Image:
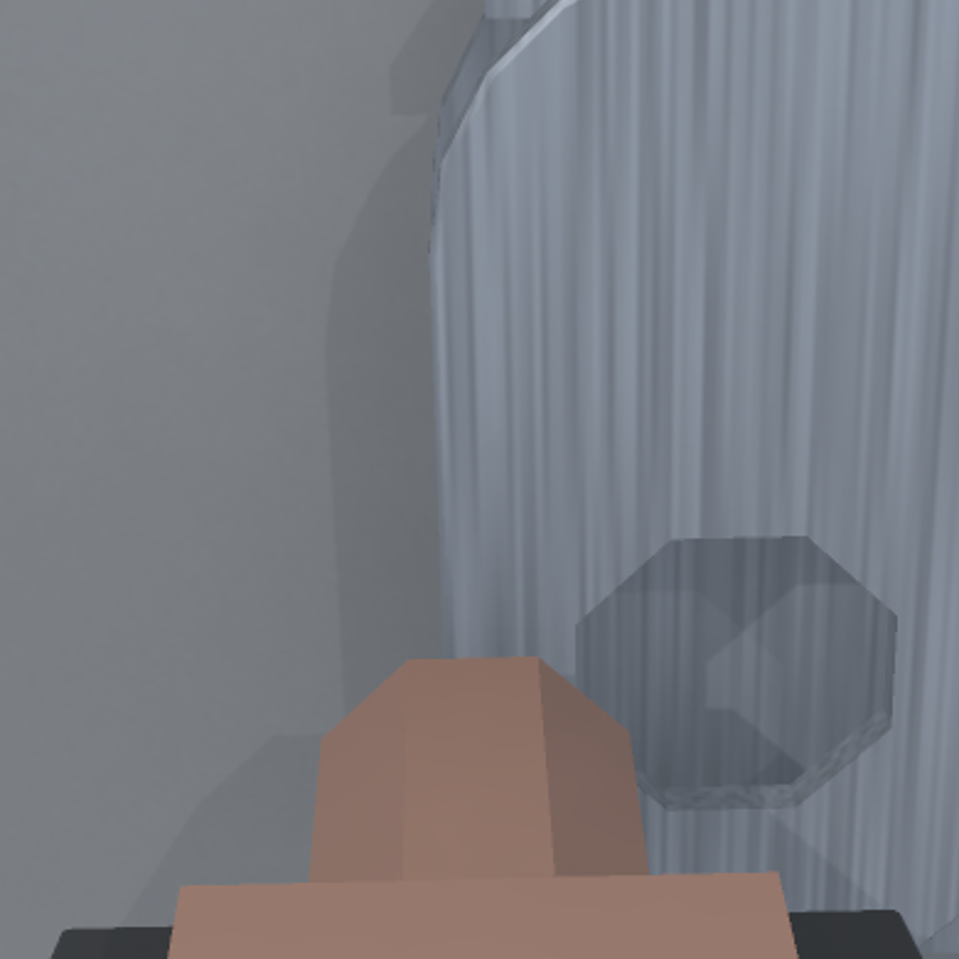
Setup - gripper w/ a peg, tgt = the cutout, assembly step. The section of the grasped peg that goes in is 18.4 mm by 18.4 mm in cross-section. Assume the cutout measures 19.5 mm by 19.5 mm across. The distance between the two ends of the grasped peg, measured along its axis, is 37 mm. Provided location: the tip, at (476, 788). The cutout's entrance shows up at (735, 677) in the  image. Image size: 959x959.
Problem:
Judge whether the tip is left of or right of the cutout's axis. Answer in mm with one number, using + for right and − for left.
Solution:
-16
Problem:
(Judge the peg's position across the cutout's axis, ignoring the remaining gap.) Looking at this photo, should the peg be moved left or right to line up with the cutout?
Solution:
It should be moved right.
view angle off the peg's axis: 36°
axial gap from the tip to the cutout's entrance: 4 mm
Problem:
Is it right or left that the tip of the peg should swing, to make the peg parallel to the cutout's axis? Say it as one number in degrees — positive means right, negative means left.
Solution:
0
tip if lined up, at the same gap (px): (744, 718)
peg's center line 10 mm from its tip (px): (479, 896)
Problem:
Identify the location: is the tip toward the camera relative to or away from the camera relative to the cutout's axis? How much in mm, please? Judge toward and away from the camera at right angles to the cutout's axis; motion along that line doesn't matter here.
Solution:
away, 3 mm
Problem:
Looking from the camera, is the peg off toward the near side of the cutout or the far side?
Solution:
Far side
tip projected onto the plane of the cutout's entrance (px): (475, 745)
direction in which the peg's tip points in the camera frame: [0.00, -0.37, 0.93]
